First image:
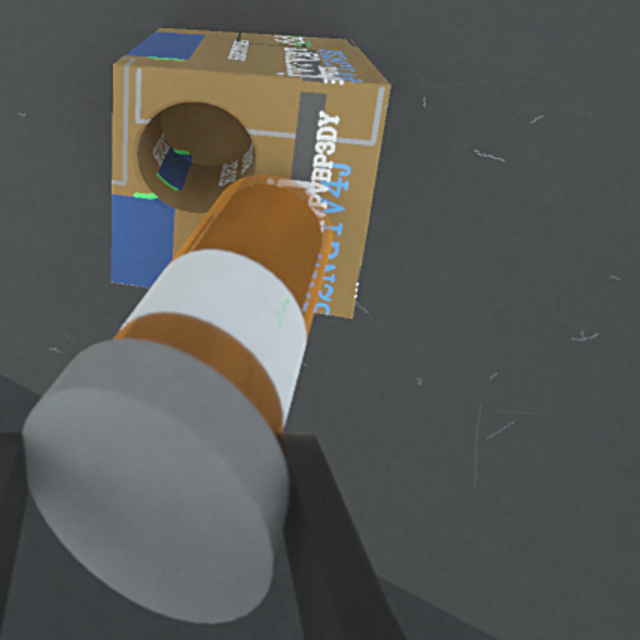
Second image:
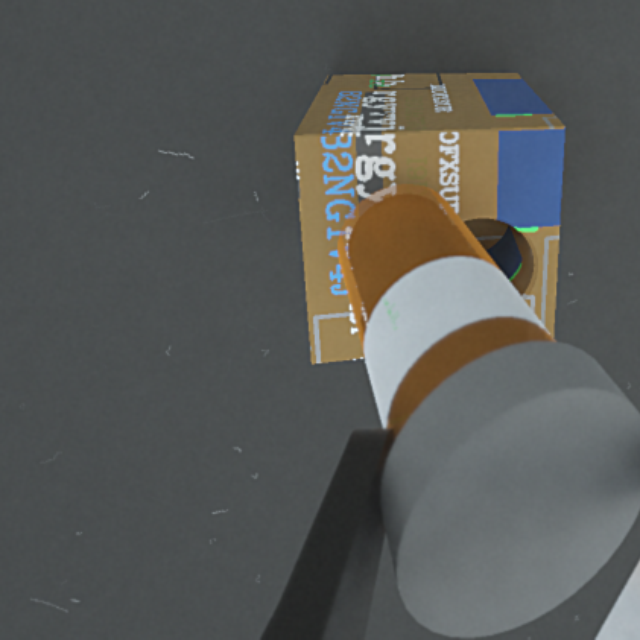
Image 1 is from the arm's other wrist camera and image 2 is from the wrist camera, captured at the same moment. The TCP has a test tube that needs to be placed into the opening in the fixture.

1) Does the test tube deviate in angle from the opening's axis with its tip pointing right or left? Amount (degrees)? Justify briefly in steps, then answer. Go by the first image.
Tip at [271, 227]
50 mm back along its center line: [199, 374]
If it were straight, that would be at [273, 387]
The difference has a component of 74.2 px left
At about 6.66 px/mm, that's 74.2 / 6.66 = 11.1 mm
Its rear end leans asin(11.1 / 50) = 13° that way, so its tip points right
Answer: 13° right
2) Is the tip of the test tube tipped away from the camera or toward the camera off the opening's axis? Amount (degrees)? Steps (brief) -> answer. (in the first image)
If it were straight, the test tube would be seen about 28° from end-on
It's seen about 31° from end-on
Its rear end leans 31 - 28 = 3° away from the camera, so its tip points toward the camera
Answer: 3° toward
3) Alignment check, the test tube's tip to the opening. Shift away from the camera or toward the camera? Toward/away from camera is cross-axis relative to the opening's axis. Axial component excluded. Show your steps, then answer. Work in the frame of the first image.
The first image: tip at [271, 227], opening at [194, 160]
The second image: tip at [399, 238], opening at [478, 272]
Let g be the gap along the axis, d the offset away from the first image's camera, and s the offset to the right in the first image
s ≈ 20.1 mm
In the first image it looks 9.0 mm out along the axis: 0.39 g + 0.9 d - 0.18 s = 9.0
In the second image it looks -12.1 mm out along the axis: 0.54 g - 0.81 d - 0.22 s = -12.1
Solving: g = 4.1 mm, d = 12.2 mm
Answer: toward
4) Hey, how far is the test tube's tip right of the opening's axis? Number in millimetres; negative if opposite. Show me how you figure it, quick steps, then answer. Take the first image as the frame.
Tip at [271, 227], opening at [194, 160]
Gap along the axis ≈ 4.1 mm
Pushed straight in, it lands at [271, 219]
Its miss has a component of 84.1 px right
Scale that way ≈ 4.18 px/mm
Offset = 84.1 / 4.18 = 20.1 mm
Answer: 20.1
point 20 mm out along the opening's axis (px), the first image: [182, 195]
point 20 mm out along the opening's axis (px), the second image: [490, 322]
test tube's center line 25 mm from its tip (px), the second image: [427, 296]
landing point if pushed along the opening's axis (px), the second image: [399, 230]
